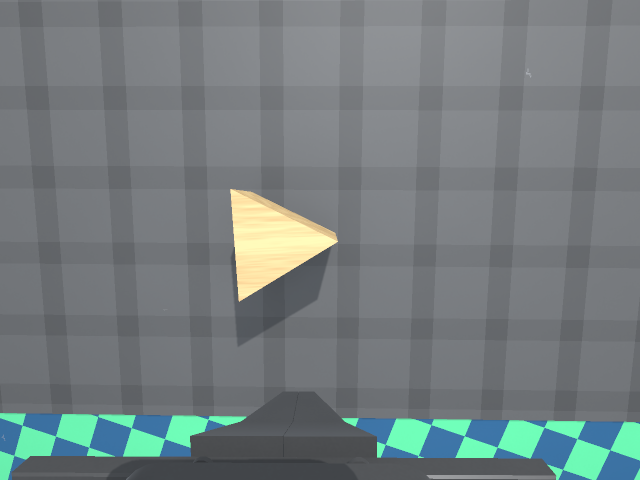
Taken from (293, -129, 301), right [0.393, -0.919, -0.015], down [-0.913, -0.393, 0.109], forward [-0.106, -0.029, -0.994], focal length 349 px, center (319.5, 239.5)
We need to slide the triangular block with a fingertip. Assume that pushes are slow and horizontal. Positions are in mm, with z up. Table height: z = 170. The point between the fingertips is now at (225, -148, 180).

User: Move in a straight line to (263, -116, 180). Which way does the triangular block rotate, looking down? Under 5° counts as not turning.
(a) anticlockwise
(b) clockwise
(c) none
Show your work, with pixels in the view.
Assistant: The push goes from (298, 395) to (257, 265).
In the view, it goes mostly up.
The center of mass is at (276, 239).
The push's line passes left of the center of mass.
Pushing up, left of the center of mass, turns it clockwise.
Answer: b
